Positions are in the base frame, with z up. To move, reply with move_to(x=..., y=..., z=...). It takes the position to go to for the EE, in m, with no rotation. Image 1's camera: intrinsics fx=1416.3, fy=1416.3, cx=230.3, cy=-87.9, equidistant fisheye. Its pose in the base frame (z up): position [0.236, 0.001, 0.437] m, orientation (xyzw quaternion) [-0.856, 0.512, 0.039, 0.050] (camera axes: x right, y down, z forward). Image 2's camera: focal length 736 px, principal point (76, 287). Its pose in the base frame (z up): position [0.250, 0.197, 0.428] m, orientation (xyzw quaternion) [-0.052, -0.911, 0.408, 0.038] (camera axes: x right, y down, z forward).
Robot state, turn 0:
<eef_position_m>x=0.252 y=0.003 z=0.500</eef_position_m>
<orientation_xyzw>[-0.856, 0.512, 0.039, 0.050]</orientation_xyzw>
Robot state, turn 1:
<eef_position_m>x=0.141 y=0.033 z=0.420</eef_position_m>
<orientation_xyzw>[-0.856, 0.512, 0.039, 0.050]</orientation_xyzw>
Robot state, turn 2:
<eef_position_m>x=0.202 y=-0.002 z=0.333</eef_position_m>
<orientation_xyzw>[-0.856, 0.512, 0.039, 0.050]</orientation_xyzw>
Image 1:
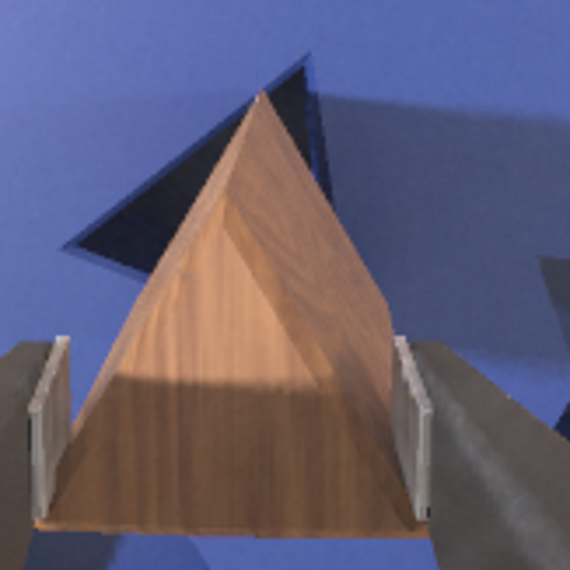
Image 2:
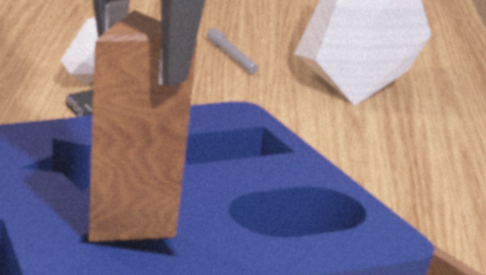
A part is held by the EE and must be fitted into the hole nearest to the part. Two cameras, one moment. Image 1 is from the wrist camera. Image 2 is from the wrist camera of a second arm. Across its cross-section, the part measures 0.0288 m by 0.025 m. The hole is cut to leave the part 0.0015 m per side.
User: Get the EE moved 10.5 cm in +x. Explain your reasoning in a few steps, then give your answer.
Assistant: Now at x=0.202 y=-0.002 z=0.333
Move by x=0.105 y=0.000 z=0.000
x: 0.202 + 0.105 = 0.307
y: -0.002 + 0.000 = -0.002
z: 0.333 + 0.000 = 0.333
Answer: move_to(x=0.307, y=-0.002, z=0.333)
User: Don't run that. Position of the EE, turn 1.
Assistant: x=0.141 y=0.033 z=0.420
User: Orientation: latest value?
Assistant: [-0.856, 0.512, 0.039, 0.050]
